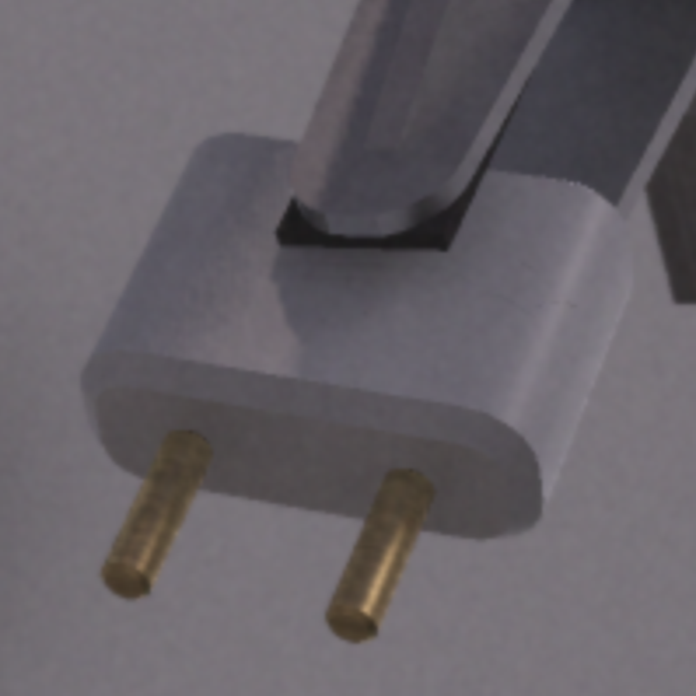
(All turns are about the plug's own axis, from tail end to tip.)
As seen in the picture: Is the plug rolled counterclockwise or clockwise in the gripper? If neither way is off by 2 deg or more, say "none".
Clockwise
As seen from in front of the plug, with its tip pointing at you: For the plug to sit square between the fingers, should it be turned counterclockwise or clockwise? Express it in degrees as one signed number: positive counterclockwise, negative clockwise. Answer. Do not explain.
+10
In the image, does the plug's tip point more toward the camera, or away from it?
Toward
